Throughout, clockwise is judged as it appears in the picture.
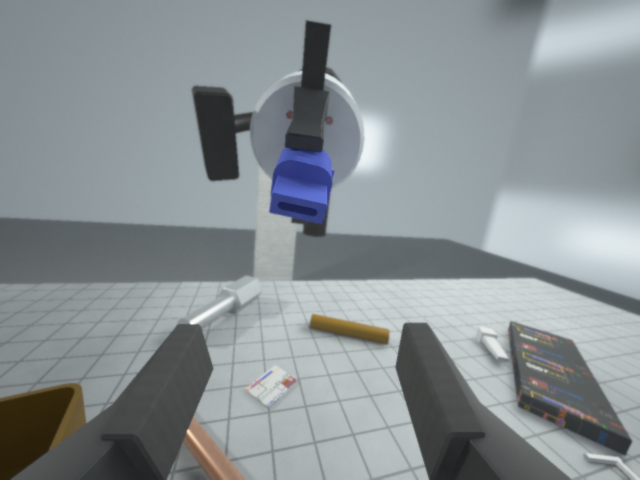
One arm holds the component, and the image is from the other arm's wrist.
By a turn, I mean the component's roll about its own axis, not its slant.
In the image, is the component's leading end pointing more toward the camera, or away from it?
toward
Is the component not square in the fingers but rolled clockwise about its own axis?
yes
